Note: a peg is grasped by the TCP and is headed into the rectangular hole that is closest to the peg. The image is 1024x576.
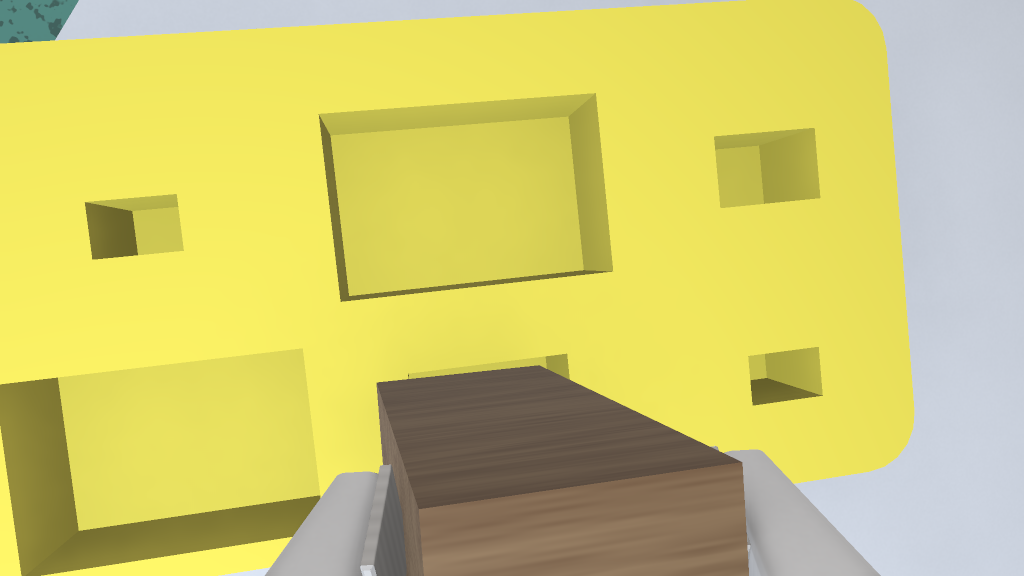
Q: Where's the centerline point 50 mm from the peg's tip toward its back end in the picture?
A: (524,503)
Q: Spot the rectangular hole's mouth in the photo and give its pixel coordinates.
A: (494,415)
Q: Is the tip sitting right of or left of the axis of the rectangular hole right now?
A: Left
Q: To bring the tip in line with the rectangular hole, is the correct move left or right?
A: Right
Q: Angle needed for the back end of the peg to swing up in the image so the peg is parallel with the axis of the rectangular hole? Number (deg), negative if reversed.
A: -0.6
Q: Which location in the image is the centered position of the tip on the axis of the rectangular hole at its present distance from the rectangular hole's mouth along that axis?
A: (497,421)
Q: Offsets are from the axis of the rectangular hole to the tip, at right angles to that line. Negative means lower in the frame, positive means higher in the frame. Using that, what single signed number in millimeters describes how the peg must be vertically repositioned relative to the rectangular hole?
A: +0.9 mm
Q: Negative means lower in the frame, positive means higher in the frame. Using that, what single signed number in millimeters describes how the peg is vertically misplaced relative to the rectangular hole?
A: -0.9 mm
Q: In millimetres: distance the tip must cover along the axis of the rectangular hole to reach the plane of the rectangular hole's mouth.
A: Unclear from nearly end-on: about 0 to 9 mm. A side view would settle it.
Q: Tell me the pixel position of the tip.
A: (463,427)
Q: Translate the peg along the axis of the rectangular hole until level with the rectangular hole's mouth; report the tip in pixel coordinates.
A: (461,421)
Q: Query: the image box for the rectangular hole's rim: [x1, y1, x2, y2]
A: [407, 353, 577, 479]
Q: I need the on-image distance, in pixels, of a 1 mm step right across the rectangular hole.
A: 4.7
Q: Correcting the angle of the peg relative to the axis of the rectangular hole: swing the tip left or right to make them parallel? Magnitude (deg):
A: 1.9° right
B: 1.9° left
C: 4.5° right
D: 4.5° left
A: C
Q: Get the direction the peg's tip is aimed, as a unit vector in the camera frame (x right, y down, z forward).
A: [-0.23, -0.02, 0.97]
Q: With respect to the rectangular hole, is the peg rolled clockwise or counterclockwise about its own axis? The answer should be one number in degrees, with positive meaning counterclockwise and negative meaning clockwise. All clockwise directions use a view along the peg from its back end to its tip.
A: -1.9
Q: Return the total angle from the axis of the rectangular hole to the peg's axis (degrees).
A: 4.6°
